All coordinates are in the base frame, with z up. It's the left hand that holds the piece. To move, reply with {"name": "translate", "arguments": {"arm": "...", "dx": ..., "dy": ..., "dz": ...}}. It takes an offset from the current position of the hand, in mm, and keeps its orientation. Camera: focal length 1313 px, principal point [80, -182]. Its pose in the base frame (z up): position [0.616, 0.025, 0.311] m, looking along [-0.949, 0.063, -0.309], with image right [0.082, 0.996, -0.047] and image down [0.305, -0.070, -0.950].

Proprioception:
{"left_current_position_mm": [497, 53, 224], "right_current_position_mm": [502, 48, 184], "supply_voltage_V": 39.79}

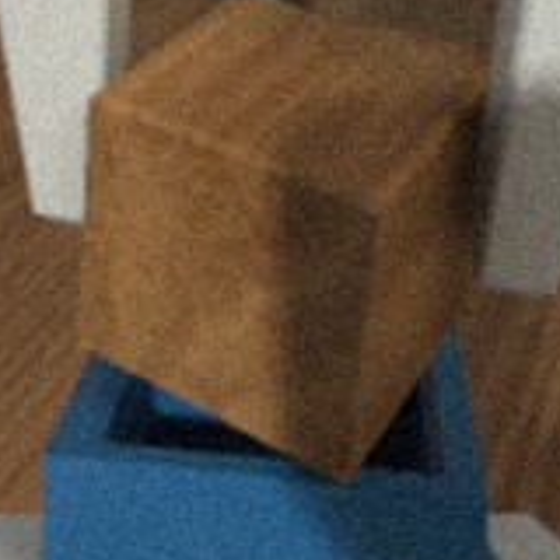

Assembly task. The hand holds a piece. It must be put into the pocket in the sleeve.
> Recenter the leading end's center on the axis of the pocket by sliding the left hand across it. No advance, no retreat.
{"name": "translate", "arguments": {"arm": "left", "dx": -3, "dy": 0, "dz": -1}}
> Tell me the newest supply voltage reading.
39.79 V
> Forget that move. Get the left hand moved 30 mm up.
{"name": "translate", "arguments": {"arm": "left", "dx": 0, "dy": 0, "dz": 30}}
